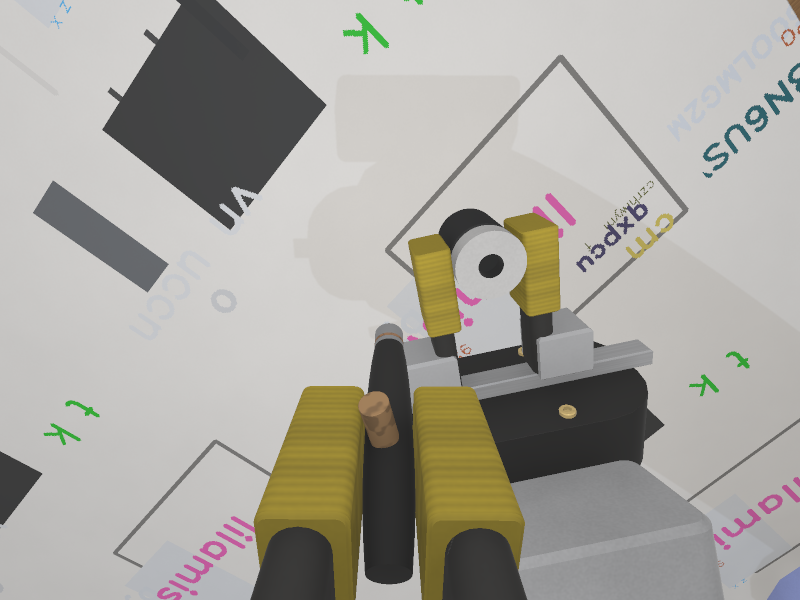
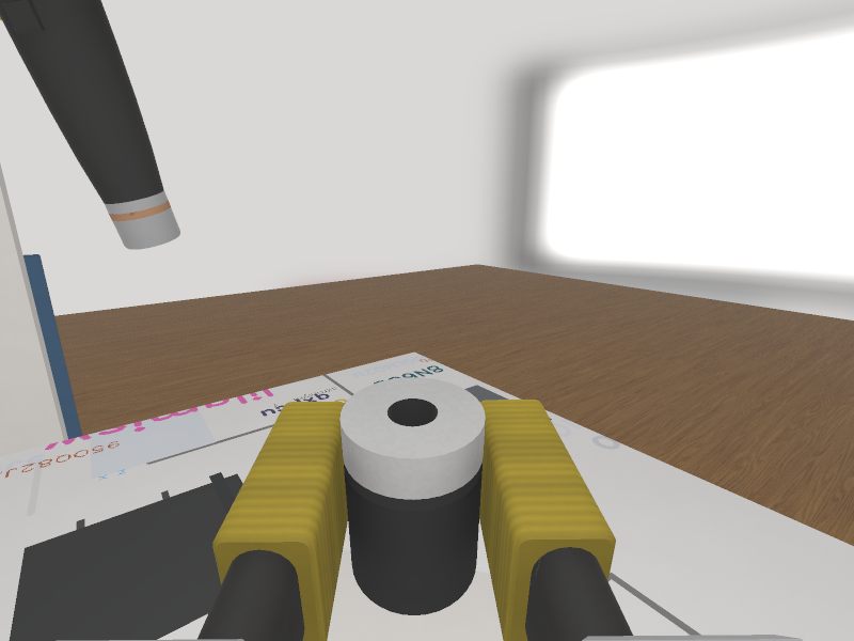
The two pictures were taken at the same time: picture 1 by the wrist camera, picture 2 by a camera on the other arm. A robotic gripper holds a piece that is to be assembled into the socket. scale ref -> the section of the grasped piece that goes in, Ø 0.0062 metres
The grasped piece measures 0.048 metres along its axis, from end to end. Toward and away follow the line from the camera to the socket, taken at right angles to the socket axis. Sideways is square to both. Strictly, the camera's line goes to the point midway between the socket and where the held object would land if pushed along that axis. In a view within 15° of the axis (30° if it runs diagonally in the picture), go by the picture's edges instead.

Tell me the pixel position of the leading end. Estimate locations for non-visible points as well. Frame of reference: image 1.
[389, 333]
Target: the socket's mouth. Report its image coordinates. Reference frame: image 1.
[491, 266]
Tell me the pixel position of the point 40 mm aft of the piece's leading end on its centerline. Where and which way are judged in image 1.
[388, 511]
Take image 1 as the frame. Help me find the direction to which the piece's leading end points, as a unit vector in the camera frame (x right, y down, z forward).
[0.01, -0.58, 0.81]
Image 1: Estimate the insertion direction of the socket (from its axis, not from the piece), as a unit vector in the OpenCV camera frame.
[-0.06, -0.43, 0.90]
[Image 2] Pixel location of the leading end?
[153, 240]
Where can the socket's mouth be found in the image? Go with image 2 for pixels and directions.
[412, 411]
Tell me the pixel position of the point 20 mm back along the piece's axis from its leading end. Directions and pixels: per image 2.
[67, 42]
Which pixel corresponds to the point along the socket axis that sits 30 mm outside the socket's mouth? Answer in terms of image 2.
[410, 187]
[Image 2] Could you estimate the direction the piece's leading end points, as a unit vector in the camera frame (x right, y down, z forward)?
[0.12, 0.86, 0.50]
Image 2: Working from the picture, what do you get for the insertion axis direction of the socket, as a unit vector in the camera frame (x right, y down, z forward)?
[0.01, 0.93, 0.36]
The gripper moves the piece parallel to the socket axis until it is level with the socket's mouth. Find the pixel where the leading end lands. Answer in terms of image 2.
[192, 414]
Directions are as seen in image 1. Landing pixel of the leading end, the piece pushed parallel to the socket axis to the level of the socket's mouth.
[382, 290]
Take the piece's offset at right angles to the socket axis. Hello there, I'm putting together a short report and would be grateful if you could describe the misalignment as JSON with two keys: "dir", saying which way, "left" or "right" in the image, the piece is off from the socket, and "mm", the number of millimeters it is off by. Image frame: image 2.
{"dir": "left", "mm": 29}
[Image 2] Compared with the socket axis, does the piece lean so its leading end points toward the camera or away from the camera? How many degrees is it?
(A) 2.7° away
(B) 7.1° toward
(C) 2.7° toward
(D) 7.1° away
D
